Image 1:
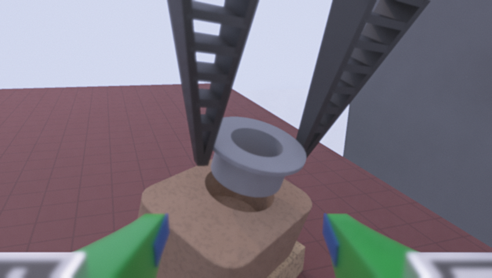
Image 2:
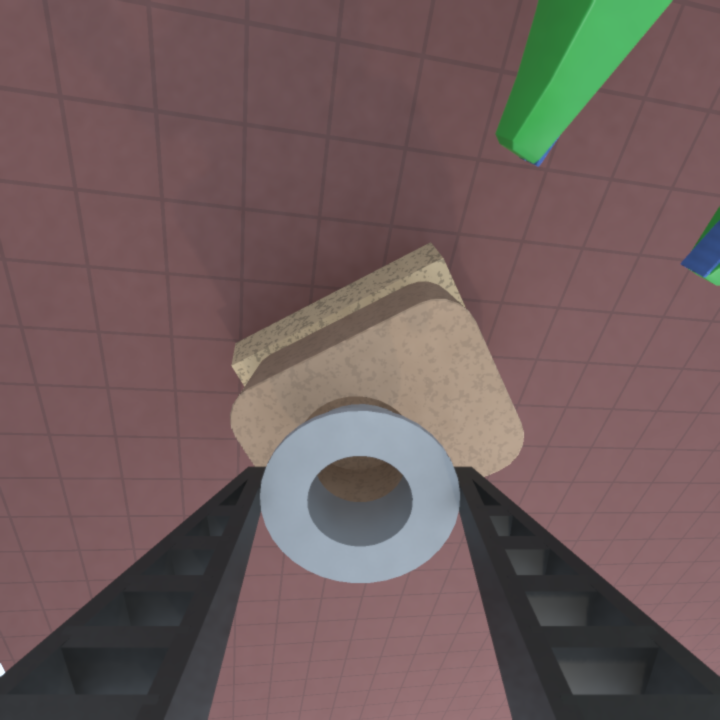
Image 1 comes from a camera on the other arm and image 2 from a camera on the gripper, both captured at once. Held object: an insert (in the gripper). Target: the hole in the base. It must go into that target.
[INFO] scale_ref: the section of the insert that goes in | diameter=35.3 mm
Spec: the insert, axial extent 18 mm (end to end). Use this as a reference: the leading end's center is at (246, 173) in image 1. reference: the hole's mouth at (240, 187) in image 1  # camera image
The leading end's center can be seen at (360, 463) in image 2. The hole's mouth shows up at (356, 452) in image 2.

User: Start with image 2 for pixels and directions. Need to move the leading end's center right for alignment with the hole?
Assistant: no

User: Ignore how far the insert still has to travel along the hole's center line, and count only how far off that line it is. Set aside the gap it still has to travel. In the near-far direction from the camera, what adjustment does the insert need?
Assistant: Move it farther from the camera.
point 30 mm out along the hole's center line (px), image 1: (256, 137)
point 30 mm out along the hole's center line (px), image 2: (355, 514)
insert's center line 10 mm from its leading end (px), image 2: (360, 483)
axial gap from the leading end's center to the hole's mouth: 11.1 mm
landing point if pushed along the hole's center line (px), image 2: (360, 443)
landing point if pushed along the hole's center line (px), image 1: (240, 191)
